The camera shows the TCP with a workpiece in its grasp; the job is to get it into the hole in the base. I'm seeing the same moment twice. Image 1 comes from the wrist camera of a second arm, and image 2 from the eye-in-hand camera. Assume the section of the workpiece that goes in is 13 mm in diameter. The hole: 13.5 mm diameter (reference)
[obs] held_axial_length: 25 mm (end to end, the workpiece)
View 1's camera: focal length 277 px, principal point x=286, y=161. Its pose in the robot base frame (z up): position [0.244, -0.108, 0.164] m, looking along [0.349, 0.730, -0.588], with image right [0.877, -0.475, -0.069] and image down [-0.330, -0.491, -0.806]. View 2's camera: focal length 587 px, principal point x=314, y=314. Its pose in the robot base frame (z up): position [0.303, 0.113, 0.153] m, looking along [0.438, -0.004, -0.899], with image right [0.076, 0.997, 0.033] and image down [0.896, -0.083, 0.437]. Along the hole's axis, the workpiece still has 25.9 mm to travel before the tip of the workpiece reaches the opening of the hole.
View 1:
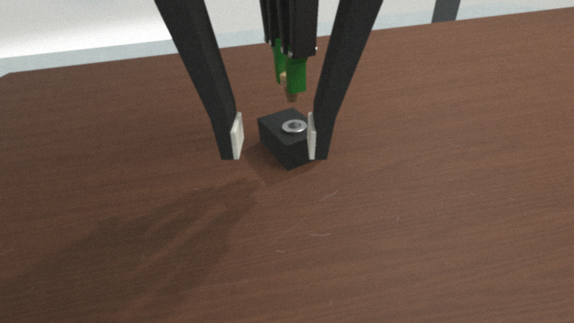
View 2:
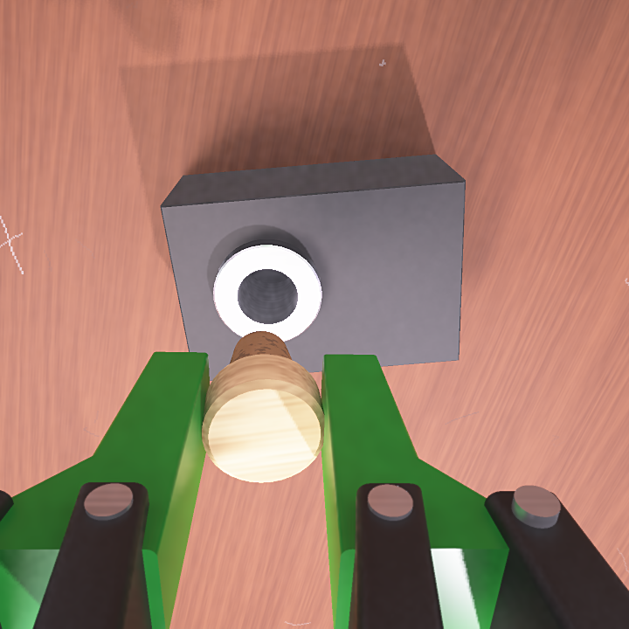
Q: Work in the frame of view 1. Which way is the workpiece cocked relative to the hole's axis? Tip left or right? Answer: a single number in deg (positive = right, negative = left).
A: 3

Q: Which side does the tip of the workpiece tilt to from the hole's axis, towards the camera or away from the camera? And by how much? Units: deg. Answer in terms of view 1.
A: towards, 3°

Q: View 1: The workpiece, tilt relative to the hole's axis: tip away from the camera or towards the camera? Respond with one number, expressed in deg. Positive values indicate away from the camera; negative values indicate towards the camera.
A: -3

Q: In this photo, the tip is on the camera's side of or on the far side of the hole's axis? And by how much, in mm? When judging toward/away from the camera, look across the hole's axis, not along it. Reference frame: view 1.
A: 0 mm

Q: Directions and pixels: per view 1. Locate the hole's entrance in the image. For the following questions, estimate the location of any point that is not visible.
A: x=294, y=125

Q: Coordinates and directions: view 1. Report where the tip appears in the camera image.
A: x=292, y=100

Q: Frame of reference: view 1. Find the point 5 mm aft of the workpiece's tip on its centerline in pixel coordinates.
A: x=292, y=95

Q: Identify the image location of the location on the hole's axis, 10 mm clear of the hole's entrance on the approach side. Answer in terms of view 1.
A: x=293, y=116

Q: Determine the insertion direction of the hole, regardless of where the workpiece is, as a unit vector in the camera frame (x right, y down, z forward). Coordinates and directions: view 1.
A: [0.07, 0.81, 0.59]

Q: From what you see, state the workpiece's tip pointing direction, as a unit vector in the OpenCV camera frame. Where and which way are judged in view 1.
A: [0.12, 0.84, 0.54]

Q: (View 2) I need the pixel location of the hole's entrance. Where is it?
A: x=267, y=297

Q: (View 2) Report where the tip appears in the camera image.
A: x=260, y=355

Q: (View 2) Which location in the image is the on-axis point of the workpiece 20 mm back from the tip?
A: x=264, y=417

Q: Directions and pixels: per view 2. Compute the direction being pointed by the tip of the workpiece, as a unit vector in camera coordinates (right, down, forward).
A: [-0.11, -0.41, 0.90]

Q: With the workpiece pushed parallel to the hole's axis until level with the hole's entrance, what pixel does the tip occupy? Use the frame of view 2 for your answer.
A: x=266, y=296

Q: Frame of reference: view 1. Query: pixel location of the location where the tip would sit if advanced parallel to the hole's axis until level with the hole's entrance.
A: x=294, y=125
